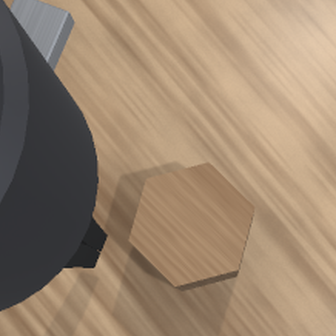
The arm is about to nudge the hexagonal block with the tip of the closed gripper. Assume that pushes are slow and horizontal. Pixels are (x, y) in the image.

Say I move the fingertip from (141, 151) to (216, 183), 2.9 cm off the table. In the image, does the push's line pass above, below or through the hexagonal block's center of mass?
Above it

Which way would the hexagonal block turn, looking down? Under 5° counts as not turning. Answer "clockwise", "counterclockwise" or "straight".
clockwise
